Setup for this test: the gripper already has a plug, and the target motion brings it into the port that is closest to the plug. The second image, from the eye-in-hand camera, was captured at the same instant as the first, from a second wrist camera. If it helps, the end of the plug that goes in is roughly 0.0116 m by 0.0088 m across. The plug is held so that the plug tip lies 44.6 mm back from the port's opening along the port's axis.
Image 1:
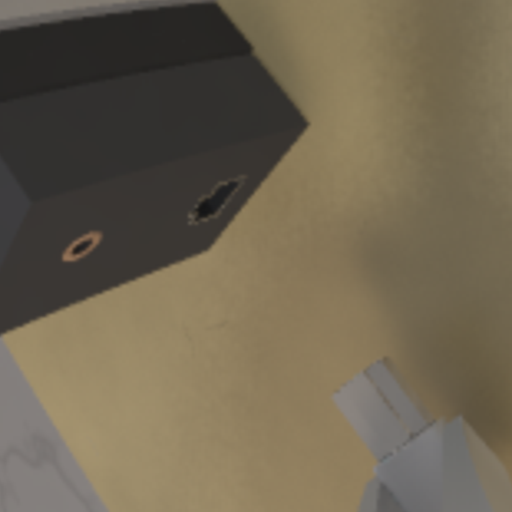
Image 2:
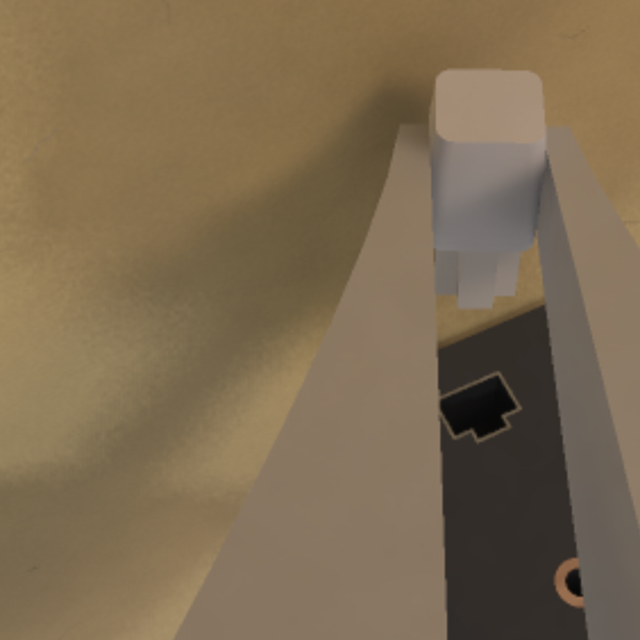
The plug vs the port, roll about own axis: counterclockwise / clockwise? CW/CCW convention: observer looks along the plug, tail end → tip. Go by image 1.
clockwise
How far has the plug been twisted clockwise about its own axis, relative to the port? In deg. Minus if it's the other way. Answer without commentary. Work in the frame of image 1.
27
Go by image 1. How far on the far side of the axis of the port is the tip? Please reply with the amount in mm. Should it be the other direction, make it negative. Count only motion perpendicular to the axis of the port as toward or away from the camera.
-4.3
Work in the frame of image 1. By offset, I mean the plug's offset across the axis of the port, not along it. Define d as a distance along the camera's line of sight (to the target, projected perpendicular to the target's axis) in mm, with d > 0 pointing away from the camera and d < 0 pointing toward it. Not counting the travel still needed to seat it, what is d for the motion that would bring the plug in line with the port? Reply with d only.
4.3
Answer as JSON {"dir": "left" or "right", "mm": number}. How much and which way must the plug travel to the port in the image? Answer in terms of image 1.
{"dir": "left", "mm": 1.9}
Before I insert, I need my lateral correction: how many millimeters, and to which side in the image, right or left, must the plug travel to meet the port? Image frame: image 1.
1.9 mm, left
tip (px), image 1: (359,375)
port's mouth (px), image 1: (217,200)
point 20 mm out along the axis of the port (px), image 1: (276,279)
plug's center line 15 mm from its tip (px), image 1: (407,441)
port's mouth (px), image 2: (476,404)
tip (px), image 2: (473,276)
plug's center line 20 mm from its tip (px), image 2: (481,192)
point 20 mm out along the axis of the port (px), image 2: (483,344)
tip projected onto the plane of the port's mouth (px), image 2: (459,423)
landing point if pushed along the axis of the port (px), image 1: (221,188)
